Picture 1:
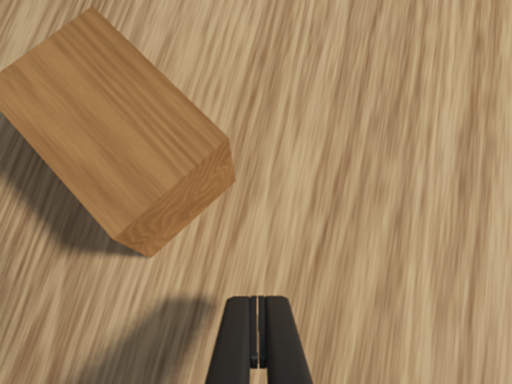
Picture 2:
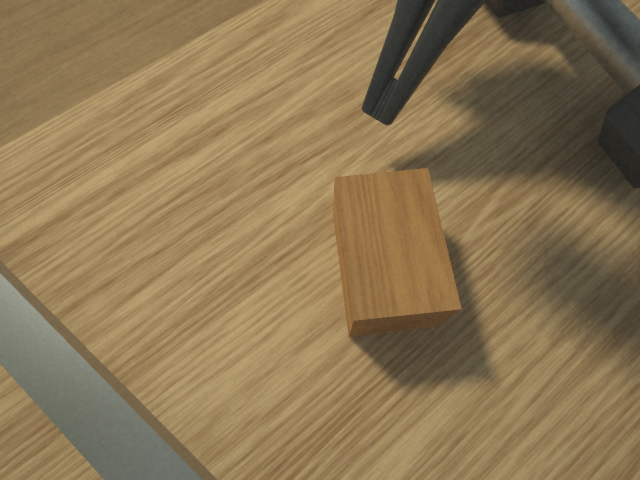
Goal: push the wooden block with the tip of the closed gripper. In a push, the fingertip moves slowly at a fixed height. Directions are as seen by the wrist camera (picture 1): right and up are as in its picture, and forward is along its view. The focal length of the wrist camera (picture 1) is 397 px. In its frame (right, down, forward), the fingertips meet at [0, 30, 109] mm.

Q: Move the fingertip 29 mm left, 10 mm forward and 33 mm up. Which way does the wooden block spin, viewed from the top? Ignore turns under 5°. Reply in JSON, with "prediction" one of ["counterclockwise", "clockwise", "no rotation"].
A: {"prediction": "no rotation"}

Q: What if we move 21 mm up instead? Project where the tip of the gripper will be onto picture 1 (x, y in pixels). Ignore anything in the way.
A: [257, 225]

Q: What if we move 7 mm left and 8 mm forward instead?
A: [232, 292]
